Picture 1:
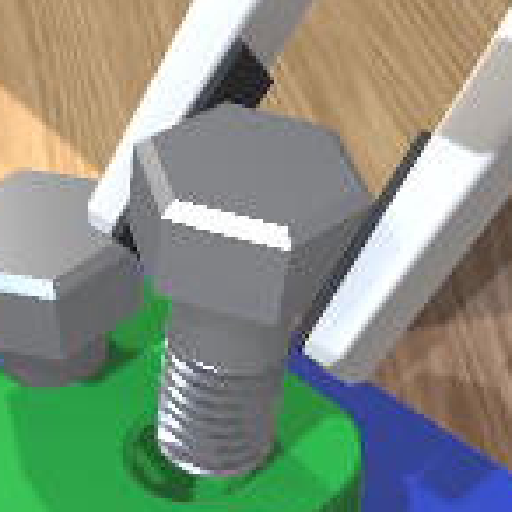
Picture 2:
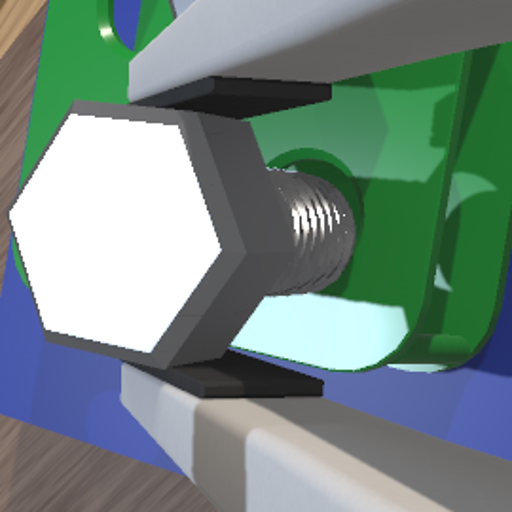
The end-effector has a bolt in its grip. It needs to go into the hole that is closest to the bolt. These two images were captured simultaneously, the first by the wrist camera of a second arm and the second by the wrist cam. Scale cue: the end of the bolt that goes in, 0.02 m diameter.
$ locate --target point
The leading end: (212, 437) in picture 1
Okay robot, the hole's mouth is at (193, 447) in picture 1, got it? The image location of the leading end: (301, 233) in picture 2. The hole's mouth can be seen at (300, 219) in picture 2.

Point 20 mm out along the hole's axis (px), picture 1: (188, 361)
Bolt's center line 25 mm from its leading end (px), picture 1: (229, 323)
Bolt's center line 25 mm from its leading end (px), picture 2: (228, 232)
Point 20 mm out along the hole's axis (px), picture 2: (231, 206)
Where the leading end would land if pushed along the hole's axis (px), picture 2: (309, 234)
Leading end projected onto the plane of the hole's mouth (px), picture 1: (212, 447)

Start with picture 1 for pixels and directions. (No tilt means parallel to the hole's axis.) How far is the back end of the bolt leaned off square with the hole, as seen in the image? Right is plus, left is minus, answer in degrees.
8°

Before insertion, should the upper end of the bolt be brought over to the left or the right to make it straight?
left

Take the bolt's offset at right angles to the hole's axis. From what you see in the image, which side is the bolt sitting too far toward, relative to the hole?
The right

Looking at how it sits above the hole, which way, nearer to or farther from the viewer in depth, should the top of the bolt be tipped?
Toward the viewer

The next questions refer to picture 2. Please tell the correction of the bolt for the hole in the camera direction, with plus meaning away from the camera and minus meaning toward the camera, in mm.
+2.2 mm

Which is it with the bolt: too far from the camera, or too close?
Too close to the camera, 2.2 mm.

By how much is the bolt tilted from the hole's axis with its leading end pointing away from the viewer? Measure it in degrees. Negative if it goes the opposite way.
7

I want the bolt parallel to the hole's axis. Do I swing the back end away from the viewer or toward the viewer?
Away
